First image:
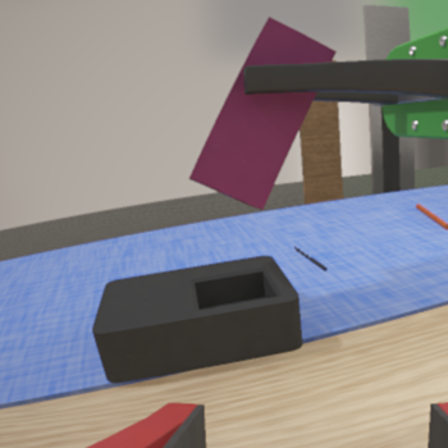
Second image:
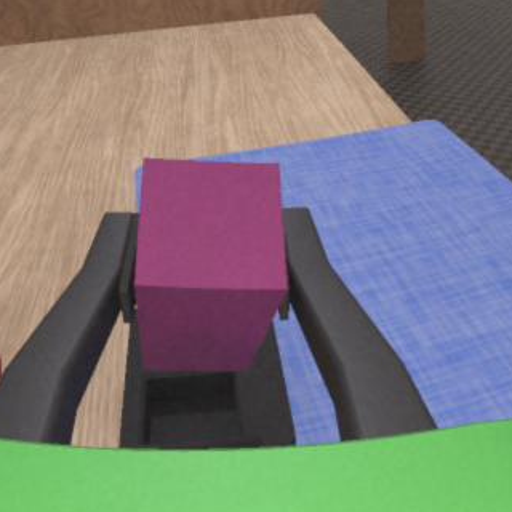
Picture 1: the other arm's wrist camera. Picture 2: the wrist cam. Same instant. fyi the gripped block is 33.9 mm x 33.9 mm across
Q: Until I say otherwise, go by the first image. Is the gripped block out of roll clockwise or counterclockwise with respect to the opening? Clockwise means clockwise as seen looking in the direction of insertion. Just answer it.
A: clockwise
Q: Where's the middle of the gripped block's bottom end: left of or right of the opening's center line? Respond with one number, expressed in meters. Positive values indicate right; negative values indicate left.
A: +0.001
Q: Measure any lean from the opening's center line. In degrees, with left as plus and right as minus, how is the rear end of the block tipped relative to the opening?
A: -31°
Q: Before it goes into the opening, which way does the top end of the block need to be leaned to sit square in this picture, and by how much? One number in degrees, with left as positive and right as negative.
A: 31°
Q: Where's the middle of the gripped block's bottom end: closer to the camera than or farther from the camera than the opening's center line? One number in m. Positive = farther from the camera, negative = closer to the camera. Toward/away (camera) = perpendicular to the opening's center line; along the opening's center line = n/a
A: +0.008
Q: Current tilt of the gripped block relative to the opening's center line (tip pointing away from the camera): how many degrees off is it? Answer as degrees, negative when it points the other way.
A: -12
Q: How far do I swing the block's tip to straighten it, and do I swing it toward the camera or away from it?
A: 12°, away from the camera
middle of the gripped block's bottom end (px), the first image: (223, 193)
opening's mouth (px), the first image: (233, 286)
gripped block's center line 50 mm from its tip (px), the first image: (268, 95)
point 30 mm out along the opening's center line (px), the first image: (225, 224)
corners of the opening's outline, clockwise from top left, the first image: (193, 279), (262, 268), (278, 294), (198, 308)
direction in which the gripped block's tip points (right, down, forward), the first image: [-0.41, 0.91, 0.05]
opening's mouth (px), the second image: (189, 404)
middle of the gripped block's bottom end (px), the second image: (195, 323)
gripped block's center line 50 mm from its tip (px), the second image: (204, 268)
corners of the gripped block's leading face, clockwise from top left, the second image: (147, 276), (244, 280), (246, 371), (143, 368)
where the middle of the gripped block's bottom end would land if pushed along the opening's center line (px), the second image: (209, 404)
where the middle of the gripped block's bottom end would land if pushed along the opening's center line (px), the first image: (233, 280)
